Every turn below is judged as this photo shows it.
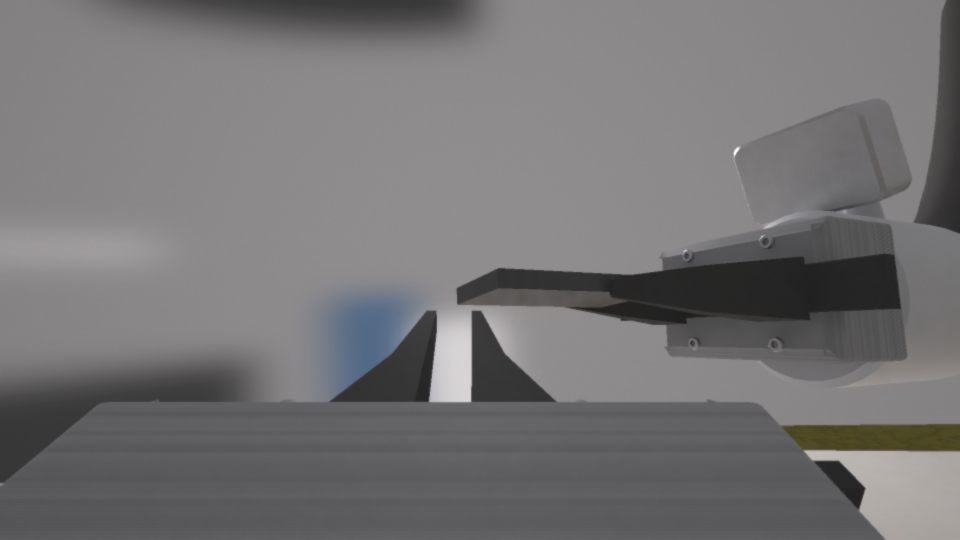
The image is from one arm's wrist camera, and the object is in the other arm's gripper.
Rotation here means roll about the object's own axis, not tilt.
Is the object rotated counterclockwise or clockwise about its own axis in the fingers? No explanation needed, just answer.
Counterclockwise
